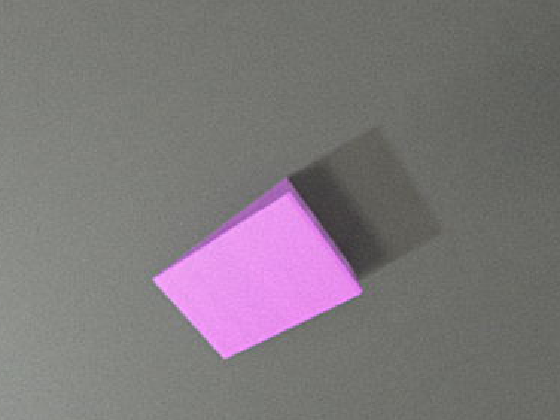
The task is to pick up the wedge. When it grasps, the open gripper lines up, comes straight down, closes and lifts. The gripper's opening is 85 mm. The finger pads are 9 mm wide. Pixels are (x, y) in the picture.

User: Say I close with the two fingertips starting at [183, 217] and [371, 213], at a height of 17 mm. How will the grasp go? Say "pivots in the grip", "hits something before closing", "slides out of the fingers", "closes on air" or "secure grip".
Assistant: slides out of the fingers
